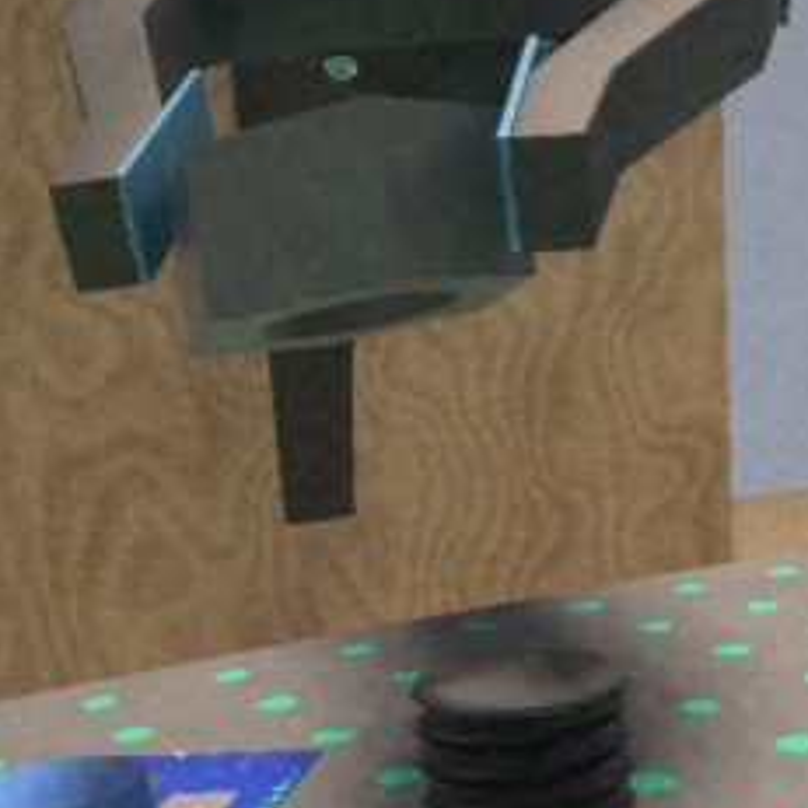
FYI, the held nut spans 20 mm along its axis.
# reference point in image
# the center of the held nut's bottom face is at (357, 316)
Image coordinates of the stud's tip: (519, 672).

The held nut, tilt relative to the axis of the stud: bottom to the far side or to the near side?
near side
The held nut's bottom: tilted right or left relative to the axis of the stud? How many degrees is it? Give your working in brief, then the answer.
Bottom at (357, 316)
20 mm back along its center line: (332, 155)
If it were straight, that would be at (350, 148)
The difference has a component of 19.3 px left
At about 8.41 px/mm, that's 19.3 / 8.41 = 2.3 mm
Its rear end leans asin(2.3 / 20) = 7° that way, so its bottom points right
Answer: right, 7 degrees
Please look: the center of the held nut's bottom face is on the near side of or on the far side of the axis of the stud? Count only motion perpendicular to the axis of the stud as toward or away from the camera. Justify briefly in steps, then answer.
Bottom at (357, 316), stud at (519, 672)
Gap along the axis ≈ 38.1 mm
Pushed straight on, it lands at (379, 630)
Its miss has a component of 54.2 px to the far side
Scale that way ≈ 2.02 px/mm
Offset = 54.2 / 2.02 = 26.8 mm
Answer: far side
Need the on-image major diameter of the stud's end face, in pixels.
203 px
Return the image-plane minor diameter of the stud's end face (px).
51 px
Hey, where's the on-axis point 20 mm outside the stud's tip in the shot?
(507, 485)
